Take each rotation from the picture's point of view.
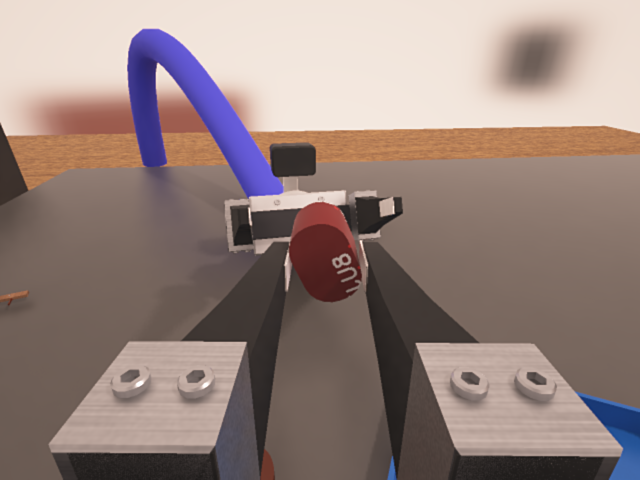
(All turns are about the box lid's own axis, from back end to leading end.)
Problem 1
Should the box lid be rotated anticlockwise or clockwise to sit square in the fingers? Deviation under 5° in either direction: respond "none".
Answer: clockwise
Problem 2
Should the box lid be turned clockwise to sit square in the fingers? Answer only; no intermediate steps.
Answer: yes
